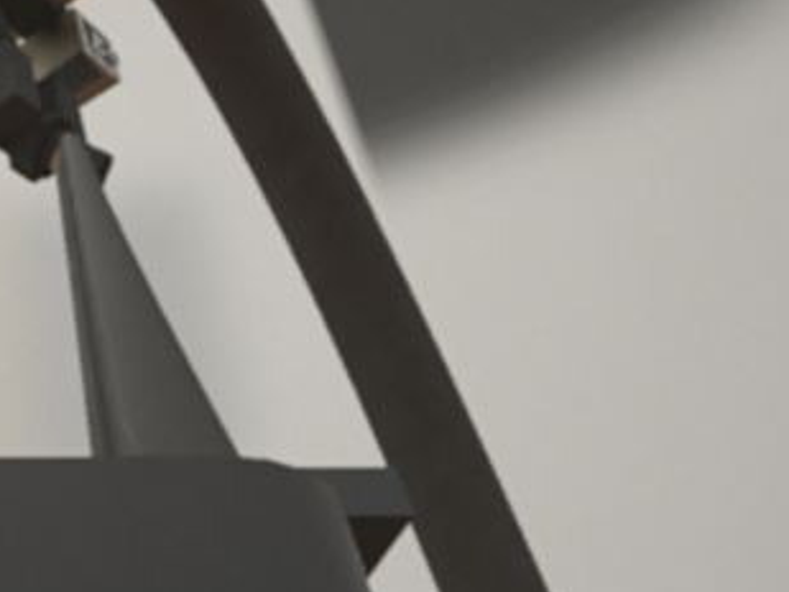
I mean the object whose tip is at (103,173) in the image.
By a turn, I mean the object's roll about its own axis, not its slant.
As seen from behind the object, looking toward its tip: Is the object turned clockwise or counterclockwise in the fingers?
Clockwise

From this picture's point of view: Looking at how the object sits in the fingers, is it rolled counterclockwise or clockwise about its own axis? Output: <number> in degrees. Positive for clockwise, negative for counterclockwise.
-13
